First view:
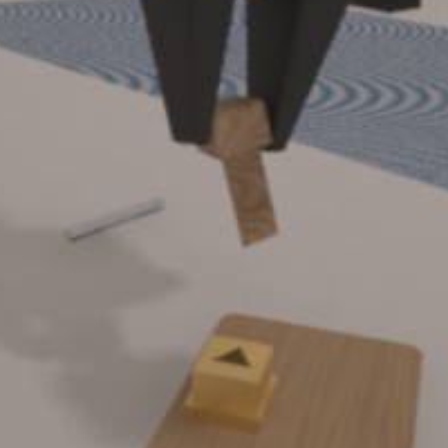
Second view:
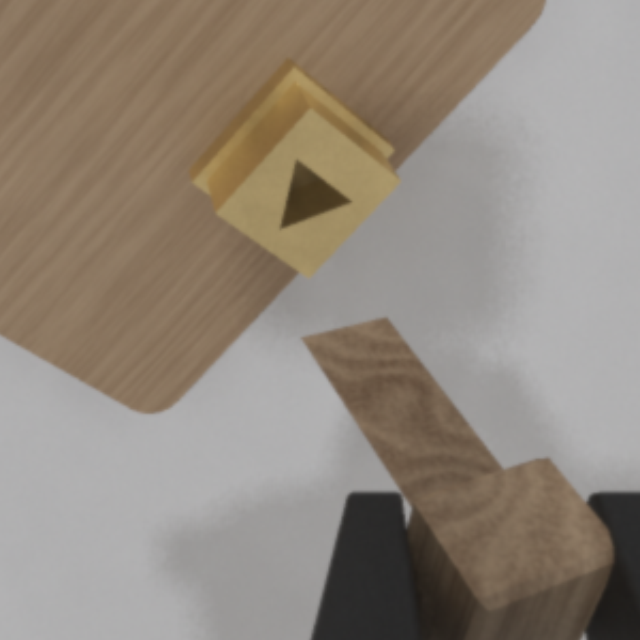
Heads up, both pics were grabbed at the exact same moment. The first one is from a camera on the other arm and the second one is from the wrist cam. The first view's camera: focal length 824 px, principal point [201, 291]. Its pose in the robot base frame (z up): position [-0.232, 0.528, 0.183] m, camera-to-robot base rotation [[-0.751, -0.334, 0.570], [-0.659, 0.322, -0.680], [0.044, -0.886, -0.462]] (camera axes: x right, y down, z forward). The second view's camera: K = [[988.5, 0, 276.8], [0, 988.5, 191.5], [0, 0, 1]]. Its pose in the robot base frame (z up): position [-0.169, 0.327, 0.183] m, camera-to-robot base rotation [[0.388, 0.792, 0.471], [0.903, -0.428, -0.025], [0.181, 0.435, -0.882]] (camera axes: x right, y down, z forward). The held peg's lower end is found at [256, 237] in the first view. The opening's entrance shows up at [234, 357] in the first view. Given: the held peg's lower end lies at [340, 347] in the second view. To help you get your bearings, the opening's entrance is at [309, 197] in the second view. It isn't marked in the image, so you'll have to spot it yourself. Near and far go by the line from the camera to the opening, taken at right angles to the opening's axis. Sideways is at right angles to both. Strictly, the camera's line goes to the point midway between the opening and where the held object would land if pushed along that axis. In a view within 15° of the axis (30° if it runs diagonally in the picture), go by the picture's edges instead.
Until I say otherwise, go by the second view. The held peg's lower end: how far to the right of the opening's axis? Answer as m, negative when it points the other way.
-0.0052

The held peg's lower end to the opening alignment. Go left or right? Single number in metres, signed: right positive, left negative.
0.0052

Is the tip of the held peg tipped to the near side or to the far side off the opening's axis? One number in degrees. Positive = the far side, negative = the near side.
-14
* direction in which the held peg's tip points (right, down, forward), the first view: [0.24, 0.88, 0.41]
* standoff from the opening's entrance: 0.0459 m
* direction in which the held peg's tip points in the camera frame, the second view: [-0.41, -0.54, 0.73]
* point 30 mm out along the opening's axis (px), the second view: [350, 281]

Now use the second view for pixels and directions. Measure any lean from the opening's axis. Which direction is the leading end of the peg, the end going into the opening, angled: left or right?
left

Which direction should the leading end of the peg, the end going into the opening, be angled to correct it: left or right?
right
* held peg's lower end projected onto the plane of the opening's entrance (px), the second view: [280, 203]

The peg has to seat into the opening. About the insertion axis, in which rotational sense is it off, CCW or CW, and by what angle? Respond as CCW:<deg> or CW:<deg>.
CCW:39

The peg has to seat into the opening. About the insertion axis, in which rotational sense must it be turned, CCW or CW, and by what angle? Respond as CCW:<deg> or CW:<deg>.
CW:39
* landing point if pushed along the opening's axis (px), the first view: [246, 354]
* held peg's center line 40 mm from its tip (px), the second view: [504, 584]
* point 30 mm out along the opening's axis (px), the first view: [240, 283]
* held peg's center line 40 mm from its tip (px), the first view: [228, 123]
